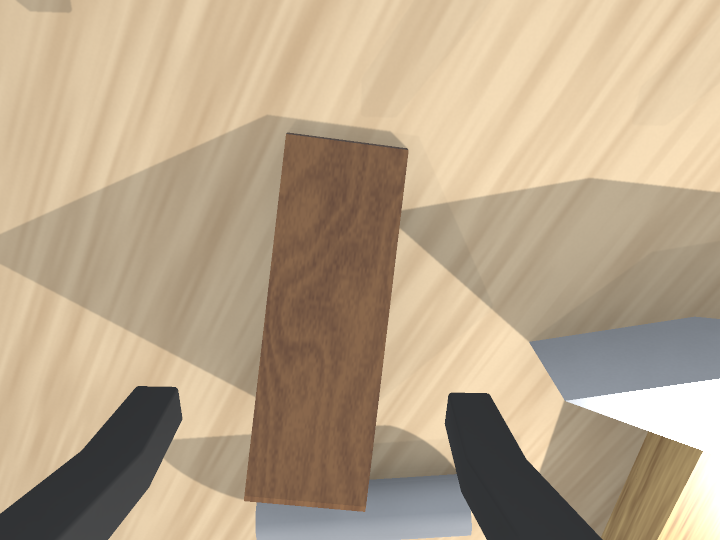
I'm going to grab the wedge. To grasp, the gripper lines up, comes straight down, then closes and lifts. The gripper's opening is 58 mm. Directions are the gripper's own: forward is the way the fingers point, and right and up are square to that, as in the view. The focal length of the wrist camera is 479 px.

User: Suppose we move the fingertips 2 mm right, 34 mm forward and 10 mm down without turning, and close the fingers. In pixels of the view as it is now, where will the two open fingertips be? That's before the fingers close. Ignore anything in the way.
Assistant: (230, 354) and (429, 359)

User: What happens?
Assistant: It's held firmly, and lifts cleanly.

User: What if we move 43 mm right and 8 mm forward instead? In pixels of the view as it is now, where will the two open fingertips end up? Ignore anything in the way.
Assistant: (376, 386) and (621, 392)

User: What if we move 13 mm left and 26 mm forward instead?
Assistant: (164, 338) and (380, 343)
